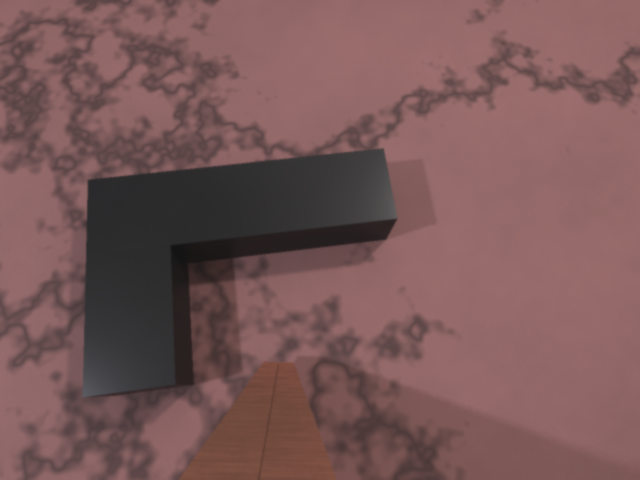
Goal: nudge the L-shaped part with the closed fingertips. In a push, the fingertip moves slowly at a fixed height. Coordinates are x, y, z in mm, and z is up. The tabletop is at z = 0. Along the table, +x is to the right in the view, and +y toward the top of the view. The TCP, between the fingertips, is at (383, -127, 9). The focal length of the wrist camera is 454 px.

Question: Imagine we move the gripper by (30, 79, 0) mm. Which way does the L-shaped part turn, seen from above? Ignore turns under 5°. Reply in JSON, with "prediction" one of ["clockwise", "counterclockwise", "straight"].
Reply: {"prediction": "counterclockwise"}

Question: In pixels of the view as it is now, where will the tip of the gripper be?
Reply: (356, 180)
